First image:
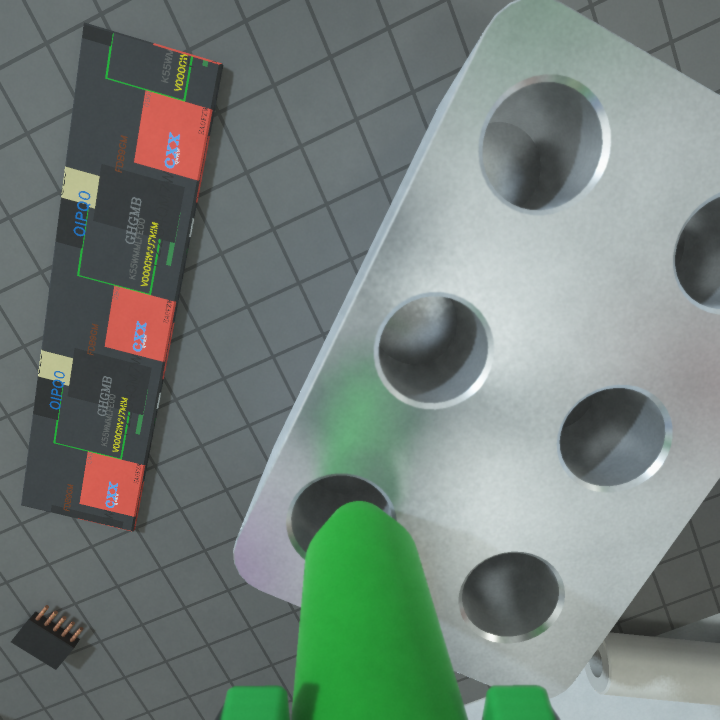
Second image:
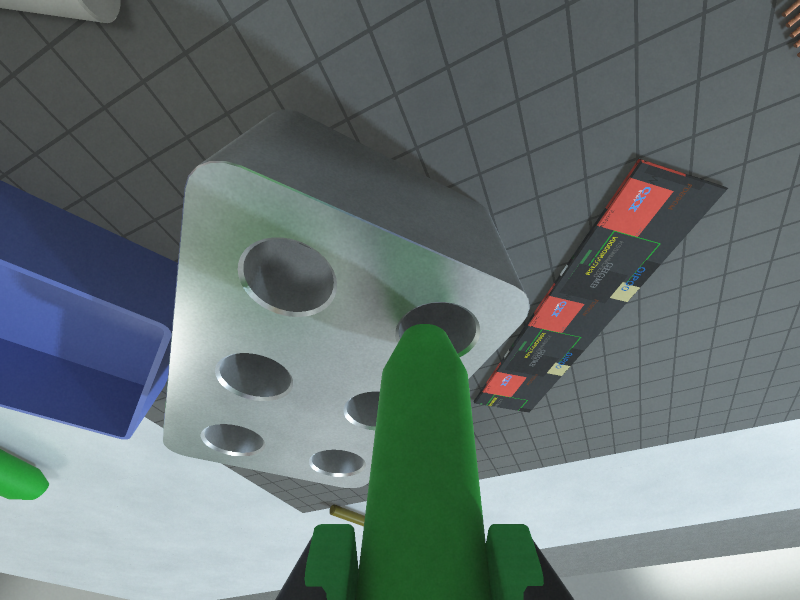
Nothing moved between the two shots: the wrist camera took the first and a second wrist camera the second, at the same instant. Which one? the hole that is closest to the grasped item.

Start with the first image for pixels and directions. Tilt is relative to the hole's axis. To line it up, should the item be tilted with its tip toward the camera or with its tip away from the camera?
Tilt it 3° with its tip toward the camera.
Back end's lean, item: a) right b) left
a
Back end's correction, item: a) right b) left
b
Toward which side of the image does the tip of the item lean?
Left
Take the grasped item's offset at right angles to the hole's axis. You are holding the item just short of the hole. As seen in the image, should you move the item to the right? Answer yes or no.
No
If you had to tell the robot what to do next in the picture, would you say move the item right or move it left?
I'd say move it left.
